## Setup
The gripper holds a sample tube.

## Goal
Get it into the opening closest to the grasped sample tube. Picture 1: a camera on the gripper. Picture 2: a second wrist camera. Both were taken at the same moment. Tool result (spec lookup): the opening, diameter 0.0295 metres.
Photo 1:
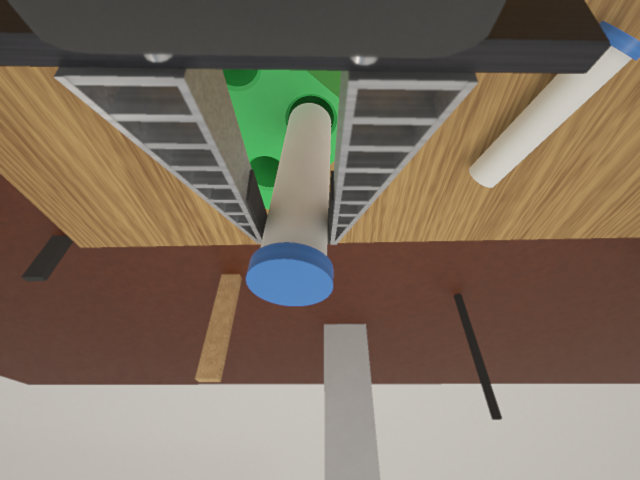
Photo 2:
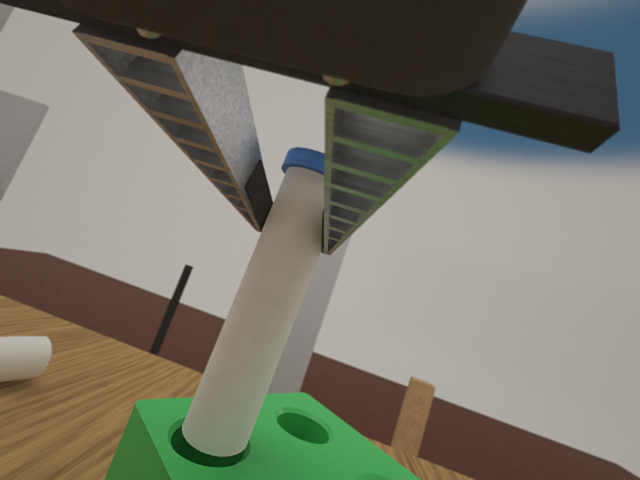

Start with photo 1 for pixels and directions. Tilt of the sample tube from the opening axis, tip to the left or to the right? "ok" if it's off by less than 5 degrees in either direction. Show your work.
Tip at [310, 123]
50 mm back along its center line: [304, 169]
If it were straight, that would be at [307, 171]
The difference has a component of 3.4 px to the left
At about 1.85 px/mm, that's 3.4 / 1.85 = 1.8 mm
Its rear end leans asin(1.8 / 50) = 2° that way, so its tip points to the right
Final answer: ok
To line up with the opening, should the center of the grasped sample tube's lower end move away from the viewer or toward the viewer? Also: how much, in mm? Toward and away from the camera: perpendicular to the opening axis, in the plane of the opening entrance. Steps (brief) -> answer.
Photo 1: tip at [310, 123], opening at [311, 120]
Photo 2: tip at [215, 434], opening at [210, 438]
Let g be the gap along the axis, d the offset away from photo 1's camera, and s the offset to the right in photo 1
s ≈ -0.6 mm
In photo 1 it looks 2.1 mm out along the axis: 0.48 g + 0.88 d = 2.1
In photo 2 it looks 1.4 mm out along the axis: 0.88 g + 0.46 d + 0.15 s = 1.4
Solving: g = 0.6 mm, d = 2.0 mm
Final answer: Toward, 2.0 mm
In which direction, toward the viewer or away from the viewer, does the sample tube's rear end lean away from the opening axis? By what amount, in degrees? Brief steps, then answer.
If it were straight, the sample tube would be seen about 29° from end-on
It's seen about 28° from end-on
Its rear end leans 29 - 28 = 1° toward the viewer, so its tip points away from the viewer
Final answer: Toward, 1 degree
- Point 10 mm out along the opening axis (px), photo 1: [310, 128]
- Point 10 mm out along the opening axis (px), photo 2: [220, 413]
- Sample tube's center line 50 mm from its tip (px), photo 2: [261, 318]
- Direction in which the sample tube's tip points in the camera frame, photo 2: [-0.36, 0.93, -0.11]
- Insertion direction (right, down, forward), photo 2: [-0.33, 0.94, -0.14]
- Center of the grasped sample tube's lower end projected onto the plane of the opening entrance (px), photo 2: [214, 436]
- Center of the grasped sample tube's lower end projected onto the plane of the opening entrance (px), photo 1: [310, 122]
